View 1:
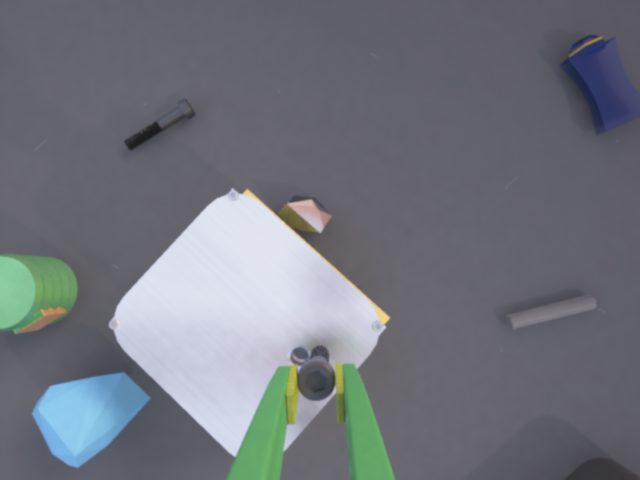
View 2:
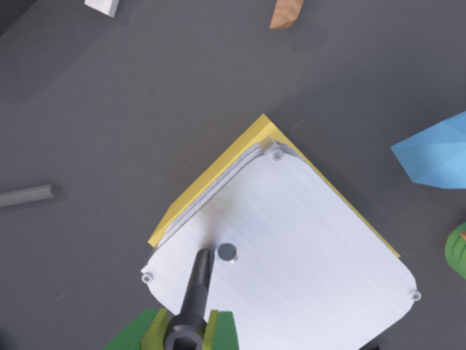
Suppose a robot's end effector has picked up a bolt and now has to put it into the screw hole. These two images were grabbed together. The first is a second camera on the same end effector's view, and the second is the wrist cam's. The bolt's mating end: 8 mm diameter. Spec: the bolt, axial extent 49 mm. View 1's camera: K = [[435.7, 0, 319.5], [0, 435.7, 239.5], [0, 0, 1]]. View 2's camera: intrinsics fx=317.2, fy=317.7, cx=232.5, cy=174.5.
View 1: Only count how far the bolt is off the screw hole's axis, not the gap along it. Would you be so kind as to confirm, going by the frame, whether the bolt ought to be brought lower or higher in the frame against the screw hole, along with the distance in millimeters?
Lower, 1 mm

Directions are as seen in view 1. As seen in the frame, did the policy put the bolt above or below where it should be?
Above
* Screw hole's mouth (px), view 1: (299, 357)
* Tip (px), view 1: (320, 354)
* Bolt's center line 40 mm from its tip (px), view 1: (316, 375)
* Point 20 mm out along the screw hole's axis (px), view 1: (295, 366)
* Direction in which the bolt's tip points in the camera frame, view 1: [0.03, 0.09, 1.00]
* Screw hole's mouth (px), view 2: (227, 253)
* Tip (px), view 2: (205, 256)
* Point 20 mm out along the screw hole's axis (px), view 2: (224, 281)
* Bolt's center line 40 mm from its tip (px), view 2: (189, 324)
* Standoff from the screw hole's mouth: 1 mm
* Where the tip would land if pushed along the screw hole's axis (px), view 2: (205, 255)
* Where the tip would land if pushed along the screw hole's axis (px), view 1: (320, 354)
